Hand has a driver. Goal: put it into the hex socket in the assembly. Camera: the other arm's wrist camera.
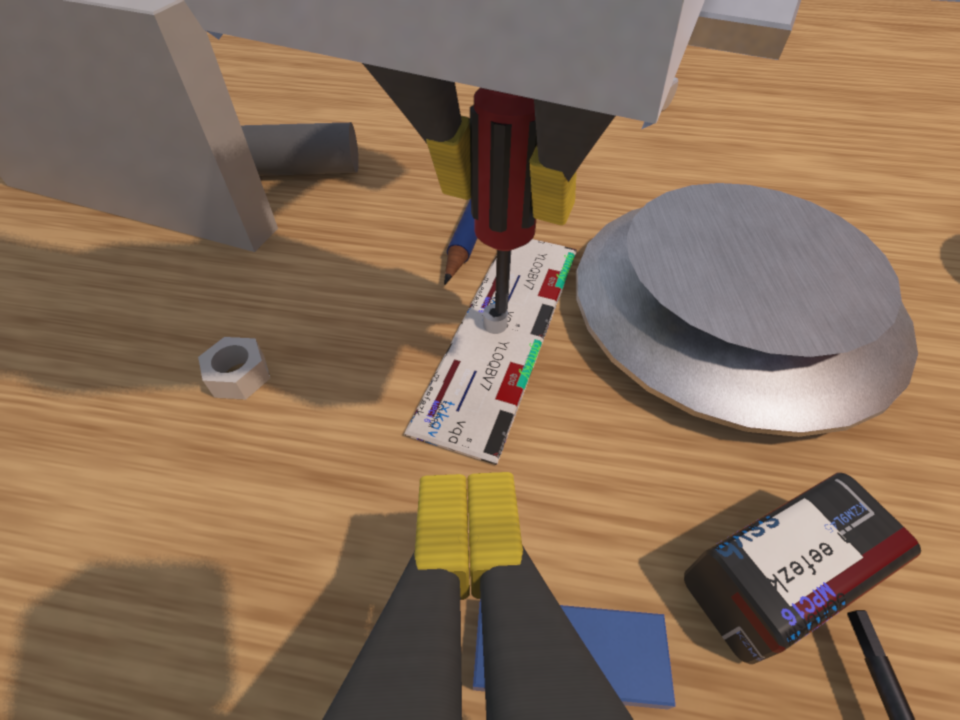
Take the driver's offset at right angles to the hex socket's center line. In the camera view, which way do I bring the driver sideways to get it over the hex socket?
To the left
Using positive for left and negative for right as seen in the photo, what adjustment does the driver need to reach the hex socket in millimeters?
+2.0 mm
